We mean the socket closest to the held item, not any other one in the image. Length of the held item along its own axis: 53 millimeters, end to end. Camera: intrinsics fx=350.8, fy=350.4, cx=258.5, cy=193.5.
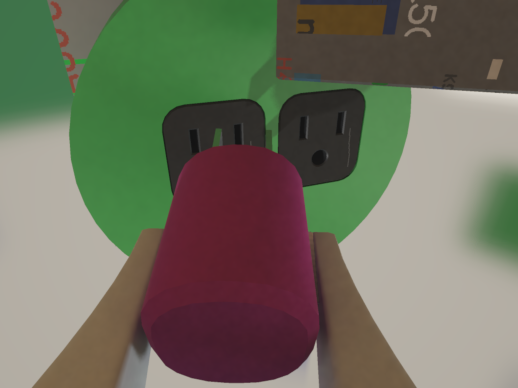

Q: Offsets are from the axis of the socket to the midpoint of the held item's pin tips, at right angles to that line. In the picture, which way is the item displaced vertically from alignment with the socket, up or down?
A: Up

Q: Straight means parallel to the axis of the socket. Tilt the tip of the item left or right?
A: Left

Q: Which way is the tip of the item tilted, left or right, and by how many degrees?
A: Right, 18 degrees

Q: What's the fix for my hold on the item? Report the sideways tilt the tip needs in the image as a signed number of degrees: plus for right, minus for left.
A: -18°

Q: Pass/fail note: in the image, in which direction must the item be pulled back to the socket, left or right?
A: Left

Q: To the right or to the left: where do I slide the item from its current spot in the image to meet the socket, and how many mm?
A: To the left, 5.4 mm

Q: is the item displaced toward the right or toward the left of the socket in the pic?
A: toward the right

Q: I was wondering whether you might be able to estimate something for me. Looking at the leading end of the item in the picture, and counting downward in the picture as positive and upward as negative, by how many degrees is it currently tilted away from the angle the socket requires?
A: -12°

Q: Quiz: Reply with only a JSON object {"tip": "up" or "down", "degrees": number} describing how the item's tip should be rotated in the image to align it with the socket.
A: {"tip": "down", "degrees": 12}
